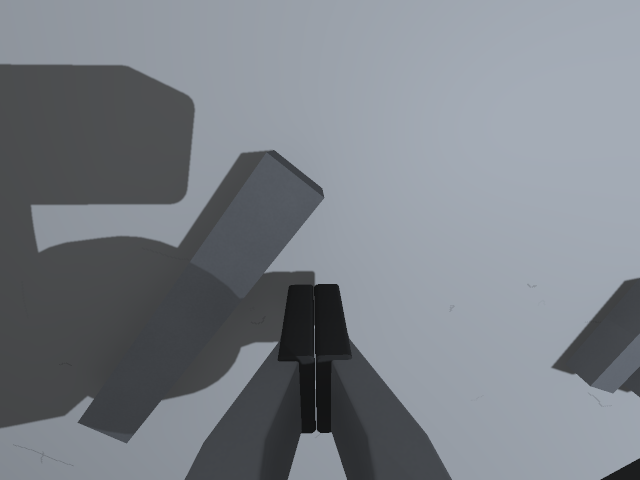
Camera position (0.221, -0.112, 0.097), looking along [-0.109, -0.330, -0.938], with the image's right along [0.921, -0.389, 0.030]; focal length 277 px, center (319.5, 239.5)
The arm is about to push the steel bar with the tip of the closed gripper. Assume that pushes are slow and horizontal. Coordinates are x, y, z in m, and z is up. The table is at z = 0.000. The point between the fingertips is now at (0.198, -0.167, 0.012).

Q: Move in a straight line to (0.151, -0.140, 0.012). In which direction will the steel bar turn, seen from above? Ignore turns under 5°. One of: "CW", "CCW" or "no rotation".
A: CCW
